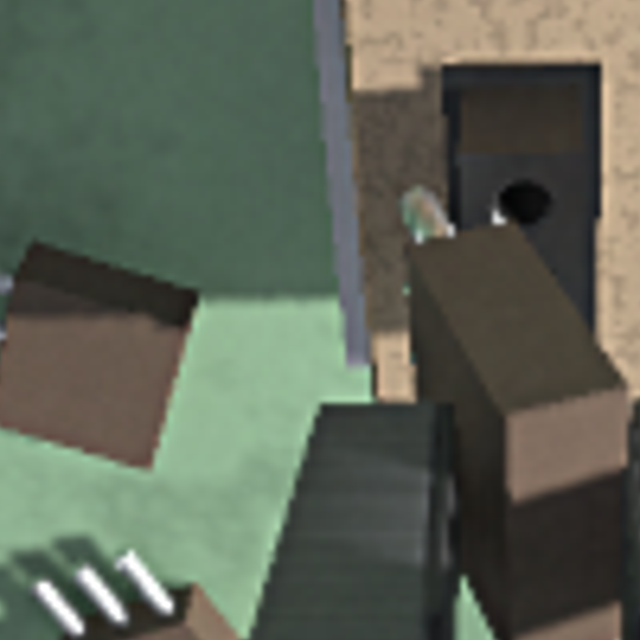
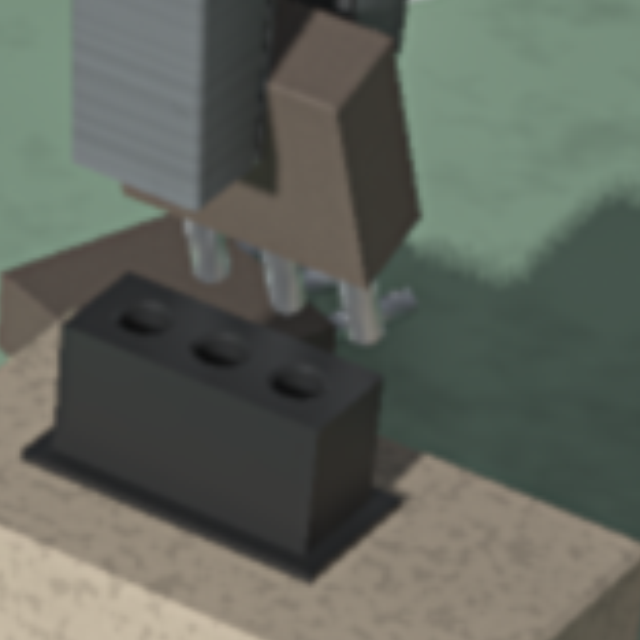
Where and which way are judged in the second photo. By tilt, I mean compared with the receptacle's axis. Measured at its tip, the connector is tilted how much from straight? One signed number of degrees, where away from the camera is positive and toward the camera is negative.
+17°

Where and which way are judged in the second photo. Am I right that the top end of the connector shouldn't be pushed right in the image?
No

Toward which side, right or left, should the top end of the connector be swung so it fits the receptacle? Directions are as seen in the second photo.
right

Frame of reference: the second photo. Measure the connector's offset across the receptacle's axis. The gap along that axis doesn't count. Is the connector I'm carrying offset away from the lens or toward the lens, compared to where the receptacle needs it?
It's offset away from the lens.

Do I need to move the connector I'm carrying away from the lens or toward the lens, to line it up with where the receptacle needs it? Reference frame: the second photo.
I need to move it toward the lens.

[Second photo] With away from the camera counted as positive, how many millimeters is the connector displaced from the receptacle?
7 mm

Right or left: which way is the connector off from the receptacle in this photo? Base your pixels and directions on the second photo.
It's off to the right.

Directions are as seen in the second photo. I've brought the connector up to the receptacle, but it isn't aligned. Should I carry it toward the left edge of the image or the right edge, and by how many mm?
The left edge, 5 mm

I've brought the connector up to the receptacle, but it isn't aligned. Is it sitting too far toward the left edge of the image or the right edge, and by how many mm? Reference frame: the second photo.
The right edge, 5 mm
